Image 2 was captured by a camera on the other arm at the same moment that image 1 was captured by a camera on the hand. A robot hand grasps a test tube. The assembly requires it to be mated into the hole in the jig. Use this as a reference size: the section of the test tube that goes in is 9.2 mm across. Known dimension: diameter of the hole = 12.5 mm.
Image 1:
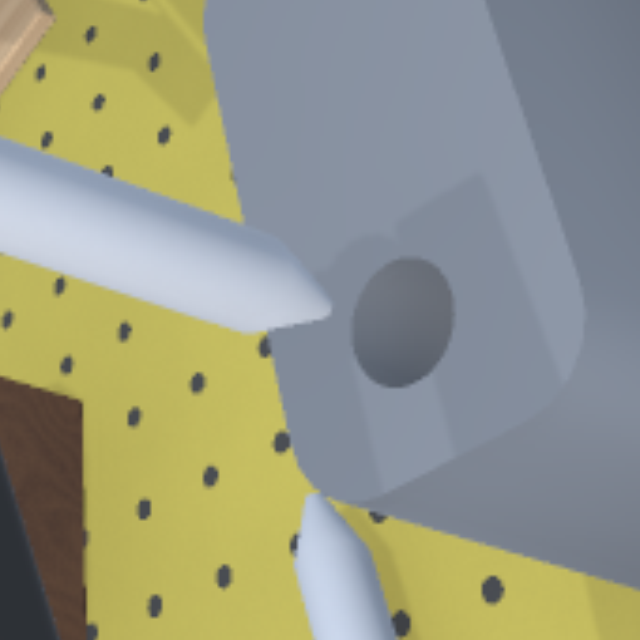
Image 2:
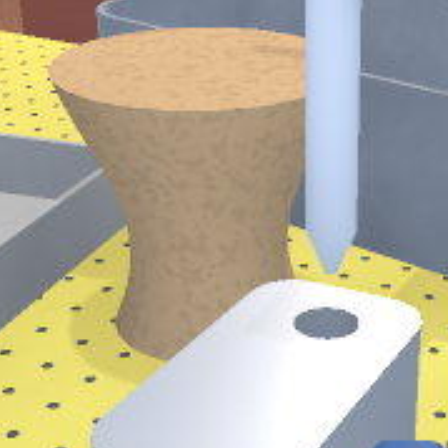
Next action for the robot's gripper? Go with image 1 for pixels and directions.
It's lined up and straight, so guide it straight in.
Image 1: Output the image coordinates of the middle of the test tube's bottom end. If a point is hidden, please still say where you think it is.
(323, 306)
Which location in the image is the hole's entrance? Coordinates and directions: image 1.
(401, 321)
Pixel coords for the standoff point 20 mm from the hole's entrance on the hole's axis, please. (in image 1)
(241, 265)
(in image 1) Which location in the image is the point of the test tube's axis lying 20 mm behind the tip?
(154, 248)
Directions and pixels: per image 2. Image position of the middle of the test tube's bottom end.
(330, 272)
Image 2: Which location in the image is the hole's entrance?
(326, 322)
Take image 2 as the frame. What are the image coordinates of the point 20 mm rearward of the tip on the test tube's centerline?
(331, 169)
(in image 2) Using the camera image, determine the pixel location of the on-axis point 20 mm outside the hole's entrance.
(327, 224)
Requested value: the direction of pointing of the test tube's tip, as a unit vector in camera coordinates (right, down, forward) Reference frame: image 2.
[-0.02, 0.87, 0.49]
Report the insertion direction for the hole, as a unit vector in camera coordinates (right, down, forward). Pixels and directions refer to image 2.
[-0.02, 0.87, 0.50]
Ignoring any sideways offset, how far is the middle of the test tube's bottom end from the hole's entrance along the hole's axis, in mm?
10 mm
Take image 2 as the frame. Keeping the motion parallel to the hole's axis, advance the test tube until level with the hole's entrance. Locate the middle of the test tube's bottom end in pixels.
(330, 320)
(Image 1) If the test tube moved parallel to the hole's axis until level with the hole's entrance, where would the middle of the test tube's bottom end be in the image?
(402, 334)
